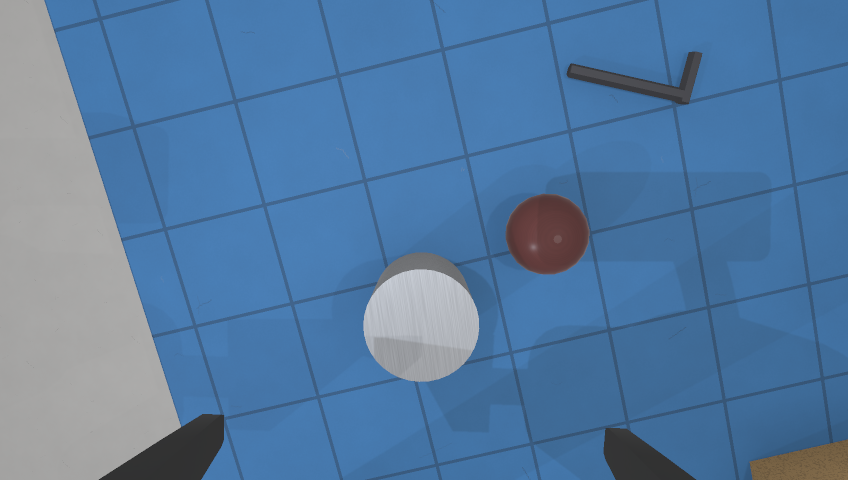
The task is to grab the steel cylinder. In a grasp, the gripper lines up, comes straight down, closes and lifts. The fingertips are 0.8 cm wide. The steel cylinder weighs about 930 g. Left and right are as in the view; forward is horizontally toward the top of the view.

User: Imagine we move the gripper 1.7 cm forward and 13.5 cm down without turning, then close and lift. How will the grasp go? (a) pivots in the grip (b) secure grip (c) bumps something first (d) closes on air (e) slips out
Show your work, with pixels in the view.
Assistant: Open fingertips: [331, 259] and [508, 266]
Their height above the table: 2.9 cm
Way in: clear.
The fingers overlap it by 2.3 cm from their tips.
They meet a corner or a slope.
That's too steep for friction to hold.
Answer: e

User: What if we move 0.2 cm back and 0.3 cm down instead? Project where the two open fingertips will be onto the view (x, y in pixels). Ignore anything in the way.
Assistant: [228, 428] and [600, 441]

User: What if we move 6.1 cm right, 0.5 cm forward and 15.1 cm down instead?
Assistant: [448, 277] and [613, 283]

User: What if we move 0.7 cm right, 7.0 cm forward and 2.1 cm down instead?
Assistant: [269, 132] and [613, 145]

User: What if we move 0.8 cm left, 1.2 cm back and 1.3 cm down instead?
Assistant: [218, 443] and [555, 454]

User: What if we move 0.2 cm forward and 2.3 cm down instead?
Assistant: [257, 379] and [574, 390]

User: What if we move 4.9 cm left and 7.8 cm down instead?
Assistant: [180, 326] and [407, 334]
